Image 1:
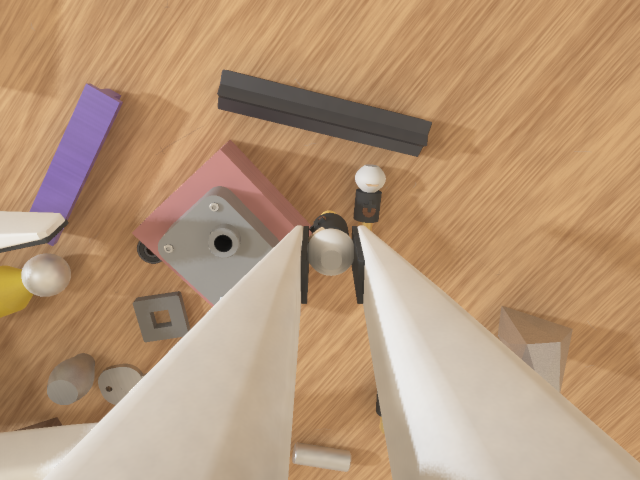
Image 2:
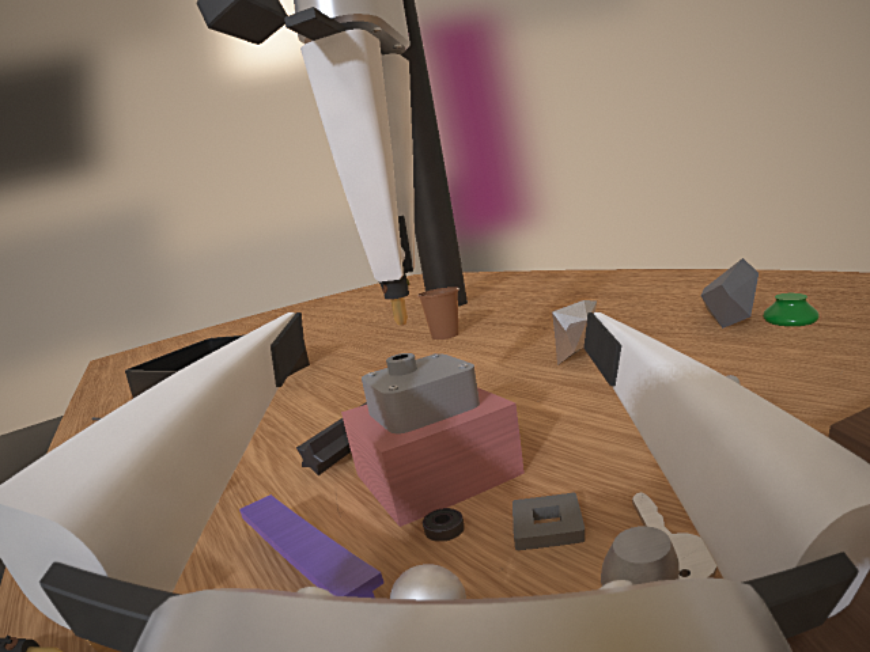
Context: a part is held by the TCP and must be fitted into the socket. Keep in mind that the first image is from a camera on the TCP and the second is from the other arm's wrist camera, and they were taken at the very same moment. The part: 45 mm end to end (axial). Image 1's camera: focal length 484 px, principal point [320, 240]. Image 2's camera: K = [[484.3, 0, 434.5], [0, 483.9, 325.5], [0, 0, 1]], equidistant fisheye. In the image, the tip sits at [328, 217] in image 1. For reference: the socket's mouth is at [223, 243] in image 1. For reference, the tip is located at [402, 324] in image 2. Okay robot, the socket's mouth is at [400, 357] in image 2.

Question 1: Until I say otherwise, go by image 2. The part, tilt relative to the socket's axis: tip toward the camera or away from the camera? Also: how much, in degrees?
away, 4°

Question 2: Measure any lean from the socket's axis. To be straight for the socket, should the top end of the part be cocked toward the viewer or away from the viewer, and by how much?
Away from the viewer, 4°

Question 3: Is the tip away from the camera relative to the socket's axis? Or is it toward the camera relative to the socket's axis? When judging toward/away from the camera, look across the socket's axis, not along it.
away

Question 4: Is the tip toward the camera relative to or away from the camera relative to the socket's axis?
away
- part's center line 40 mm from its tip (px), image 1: [331, 253]
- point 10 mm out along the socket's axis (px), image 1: [220, 251]
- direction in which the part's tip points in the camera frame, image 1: [0.00, -0.35, 0.94]
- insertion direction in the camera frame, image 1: [-0.06, -0.32, 0.94]
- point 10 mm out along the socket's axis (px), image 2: [396, 336]
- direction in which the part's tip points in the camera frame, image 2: [0.15, 0.95, 0.26]
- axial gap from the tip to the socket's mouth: 6.3 mm
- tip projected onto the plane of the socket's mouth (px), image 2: [404, 335]
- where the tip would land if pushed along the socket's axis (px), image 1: [327, 212]

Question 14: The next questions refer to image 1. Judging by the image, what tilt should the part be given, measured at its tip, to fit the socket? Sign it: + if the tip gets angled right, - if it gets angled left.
-3°

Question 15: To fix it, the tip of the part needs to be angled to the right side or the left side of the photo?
It needs to be angled to the left side.
